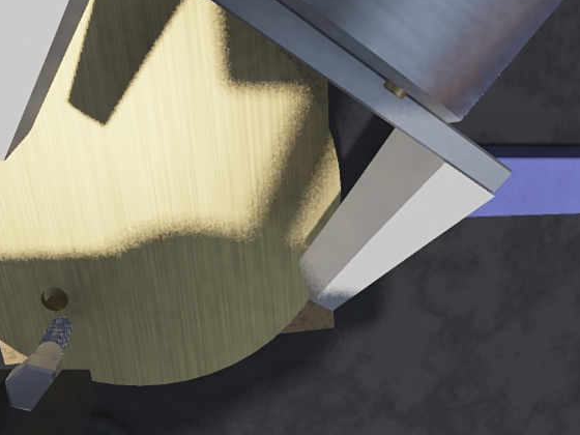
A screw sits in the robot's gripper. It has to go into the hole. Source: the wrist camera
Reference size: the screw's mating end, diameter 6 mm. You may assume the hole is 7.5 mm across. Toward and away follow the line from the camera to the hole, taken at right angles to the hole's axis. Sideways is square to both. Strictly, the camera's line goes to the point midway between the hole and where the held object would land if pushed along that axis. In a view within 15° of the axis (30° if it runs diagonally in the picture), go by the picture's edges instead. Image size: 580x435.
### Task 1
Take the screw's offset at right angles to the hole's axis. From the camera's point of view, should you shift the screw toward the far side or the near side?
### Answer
The near side

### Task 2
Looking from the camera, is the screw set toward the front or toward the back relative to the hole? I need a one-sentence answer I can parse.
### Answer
It is set toward the back.

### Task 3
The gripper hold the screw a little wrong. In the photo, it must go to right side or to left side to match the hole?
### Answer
Left side

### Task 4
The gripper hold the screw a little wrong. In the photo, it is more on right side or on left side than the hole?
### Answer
Right side

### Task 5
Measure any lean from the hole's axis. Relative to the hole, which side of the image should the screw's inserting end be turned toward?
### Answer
Right

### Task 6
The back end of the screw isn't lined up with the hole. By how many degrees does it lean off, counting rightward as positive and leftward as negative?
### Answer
+2°

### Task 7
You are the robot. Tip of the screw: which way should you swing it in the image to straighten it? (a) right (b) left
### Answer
a

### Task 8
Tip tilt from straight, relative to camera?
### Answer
15° away from the camera.

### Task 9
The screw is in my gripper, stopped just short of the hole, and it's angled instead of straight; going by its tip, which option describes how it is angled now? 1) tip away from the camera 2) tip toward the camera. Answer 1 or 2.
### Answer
1

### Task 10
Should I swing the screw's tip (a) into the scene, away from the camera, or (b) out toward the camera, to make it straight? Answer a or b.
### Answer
b
